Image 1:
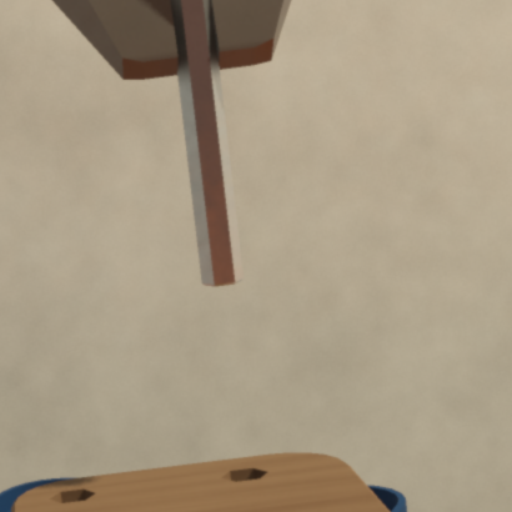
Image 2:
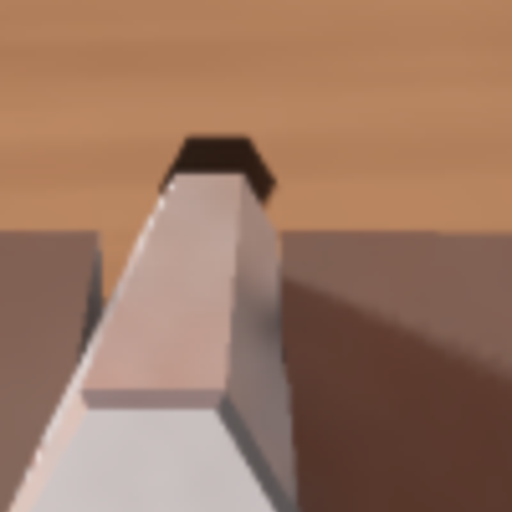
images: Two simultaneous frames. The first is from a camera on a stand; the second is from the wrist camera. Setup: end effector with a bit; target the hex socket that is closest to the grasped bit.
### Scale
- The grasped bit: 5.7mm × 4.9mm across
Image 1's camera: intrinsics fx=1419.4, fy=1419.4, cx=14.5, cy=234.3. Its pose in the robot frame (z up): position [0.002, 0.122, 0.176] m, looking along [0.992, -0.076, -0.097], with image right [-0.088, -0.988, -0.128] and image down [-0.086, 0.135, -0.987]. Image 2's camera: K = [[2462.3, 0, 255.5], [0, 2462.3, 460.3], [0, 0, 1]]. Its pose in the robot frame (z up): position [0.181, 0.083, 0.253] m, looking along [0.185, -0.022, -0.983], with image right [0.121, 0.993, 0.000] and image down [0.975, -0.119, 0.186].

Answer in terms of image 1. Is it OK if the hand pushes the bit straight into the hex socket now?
Yes. It's lined up and straight, so guide it straight in.
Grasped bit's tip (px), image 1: [222, 283]
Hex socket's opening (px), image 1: [244, 474]
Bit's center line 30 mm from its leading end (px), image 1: [197, 63]
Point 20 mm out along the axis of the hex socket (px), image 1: [228, 332]
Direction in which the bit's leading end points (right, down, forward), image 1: [0.13, 0.99, 0.10]
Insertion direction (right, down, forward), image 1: [0.13, 0.99, 0.10]
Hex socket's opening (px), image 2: [218, 188]
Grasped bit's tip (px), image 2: [209, 230]
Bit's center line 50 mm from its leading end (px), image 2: [168, 434]
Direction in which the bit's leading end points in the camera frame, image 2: [0.00, -0.19, 0.98]
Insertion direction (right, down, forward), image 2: [0.00, -0.19, 0.98]
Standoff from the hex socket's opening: 26.9 mm
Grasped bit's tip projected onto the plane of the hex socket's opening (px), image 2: [218, 183]
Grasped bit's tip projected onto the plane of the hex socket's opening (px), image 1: [245, 475]
